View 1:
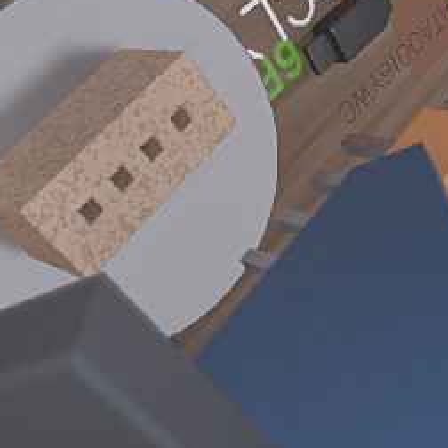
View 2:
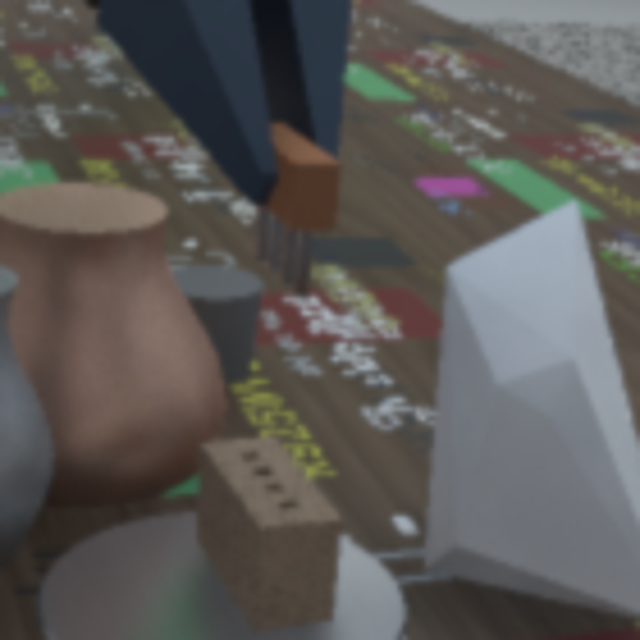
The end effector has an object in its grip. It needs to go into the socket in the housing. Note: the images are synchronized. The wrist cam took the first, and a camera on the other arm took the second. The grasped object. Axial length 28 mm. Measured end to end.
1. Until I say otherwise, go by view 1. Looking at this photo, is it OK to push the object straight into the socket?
Yes. It's lined up and straight, so slide it straight in.
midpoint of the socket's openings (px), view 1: (139, 164)
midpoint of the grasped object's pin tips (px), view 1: (300, 199)
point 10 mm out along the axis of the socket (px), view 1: (168, 170)
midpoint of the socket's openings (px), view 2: (268, 478)
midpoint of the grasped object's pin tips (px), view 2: (279, 277)
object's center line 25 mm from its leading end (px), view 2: (287, 157)
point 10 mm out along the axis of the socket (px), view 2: (271, 437)
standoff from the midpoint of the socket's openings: 46 mm
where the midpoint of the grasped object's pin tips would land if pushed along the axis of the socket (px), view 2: (266, 478)
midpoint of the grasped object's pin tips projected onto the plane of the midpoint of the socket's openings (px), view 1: (140, 166)
